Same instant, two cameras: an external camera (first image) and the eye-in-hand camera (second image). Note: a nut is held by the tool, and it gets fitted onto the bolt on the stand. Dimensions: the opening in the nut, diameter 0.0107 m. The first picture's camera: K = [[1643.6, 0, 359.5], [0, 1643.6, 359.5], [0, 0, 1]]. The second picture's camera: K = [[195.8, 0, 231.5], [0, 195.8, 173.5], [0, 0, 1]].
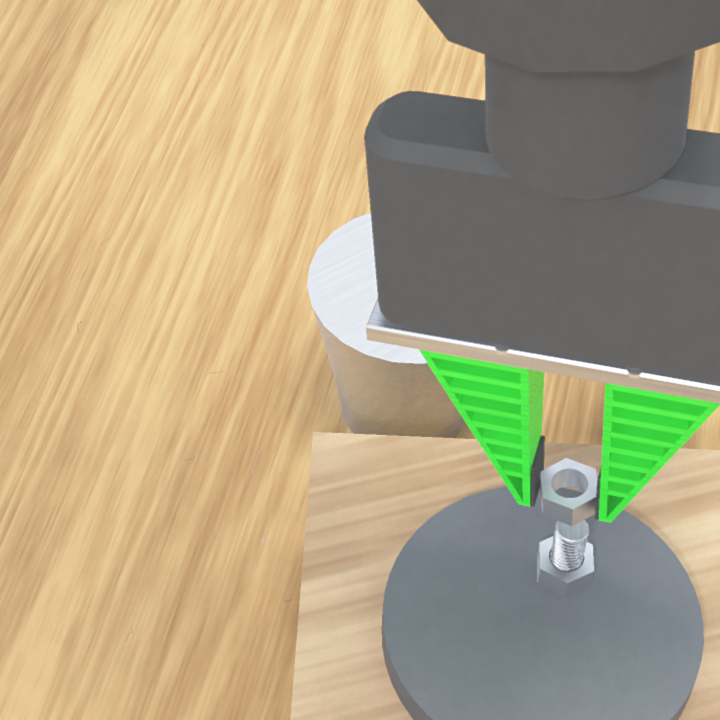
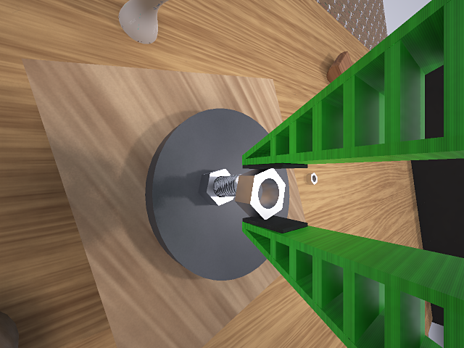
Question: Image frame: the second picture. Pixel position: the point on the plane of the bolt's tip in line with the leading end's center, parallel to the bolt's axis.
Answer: (238, 192)
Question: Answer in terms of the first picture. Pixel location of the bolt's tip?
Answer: (572, 527)
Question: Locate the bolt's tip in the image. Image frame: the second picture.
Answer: (243, 185)
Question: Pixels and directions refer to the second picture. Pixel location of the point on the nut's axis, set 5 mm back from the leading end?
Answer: (261, 192)
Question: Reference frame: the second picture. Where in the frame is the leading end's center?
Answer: (252, 191)
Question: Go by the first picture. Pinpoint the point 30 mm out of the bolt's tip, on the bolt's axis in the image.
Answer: (585, 468)
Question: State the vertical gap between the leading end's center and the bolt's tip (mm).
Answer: 8.4
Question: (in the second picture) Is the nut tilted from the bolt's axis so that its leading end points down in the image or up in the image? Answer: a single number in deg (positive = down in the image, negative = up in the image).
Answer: -5
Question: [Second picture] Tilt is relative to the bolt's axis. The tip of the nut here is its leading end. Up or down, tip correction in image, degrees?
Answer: Down 5°
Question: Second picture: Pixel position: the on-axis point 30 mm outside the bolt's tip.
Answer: (307, 180)
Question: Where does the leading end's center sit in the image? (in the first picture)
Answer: (568, 501)
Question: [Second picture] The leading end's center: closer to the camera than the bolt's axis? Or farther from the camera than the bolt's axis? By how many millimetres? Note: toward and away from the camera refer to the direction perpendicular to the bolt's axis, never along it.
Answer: 2.9 mm closer
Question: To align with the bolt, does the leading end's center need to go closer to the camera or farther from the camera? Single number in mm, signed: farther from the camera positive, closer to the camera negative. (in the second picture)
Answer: 2.9
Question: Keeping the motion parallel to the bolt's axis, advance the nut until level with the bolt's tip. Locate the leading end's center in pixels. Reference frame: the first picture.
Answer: (565, 517)
